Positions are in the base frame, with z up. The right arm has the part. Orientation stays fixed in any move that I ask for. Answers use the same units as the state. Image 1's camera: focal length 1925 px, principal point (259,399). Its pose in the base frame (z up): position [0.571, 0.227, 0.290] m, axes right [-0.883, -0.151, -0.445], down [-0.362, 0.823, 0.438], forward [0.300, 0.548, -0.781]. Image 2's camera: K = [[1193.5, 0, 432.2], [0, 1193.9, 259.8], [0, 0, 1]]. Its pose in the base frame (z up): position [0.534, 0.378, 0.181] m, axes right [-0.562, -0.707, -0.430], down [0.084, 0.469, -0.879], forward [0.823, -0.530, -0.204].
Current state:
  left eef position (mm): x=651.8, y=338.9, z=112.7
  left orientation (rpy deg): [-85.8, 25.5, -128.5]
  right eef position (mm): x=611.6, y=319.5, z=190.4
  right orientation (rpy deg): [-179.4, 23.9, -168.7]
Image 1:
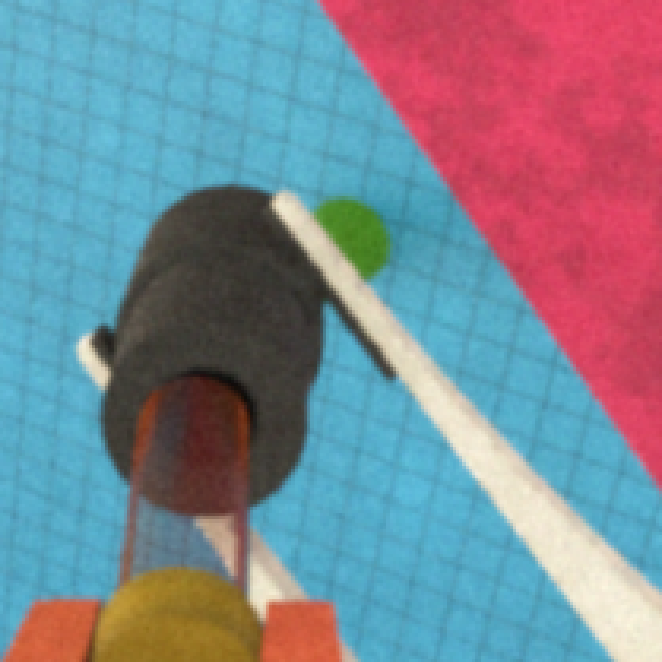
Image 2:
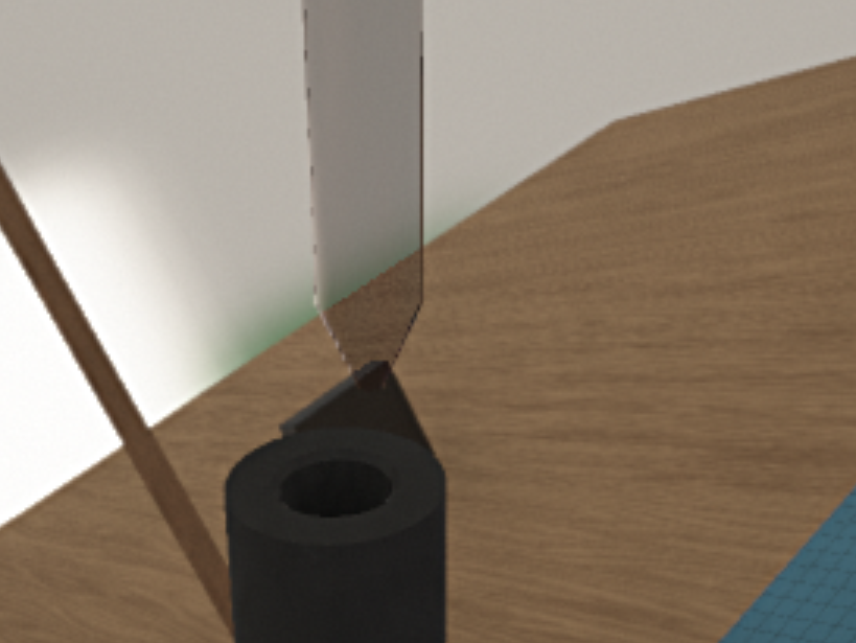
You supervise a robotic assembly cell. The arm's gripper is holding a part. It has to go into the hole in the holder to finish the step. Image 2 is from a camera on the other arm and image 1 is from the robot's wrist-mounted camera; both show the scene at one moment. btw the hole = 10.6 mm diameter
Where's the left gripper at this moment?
x=651.8, y=338.9, z=112.7
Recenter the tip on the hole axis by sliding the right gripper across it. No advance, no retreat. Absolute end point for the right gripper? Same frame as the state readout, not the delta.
x=610.0, y=324.8, z=191.2
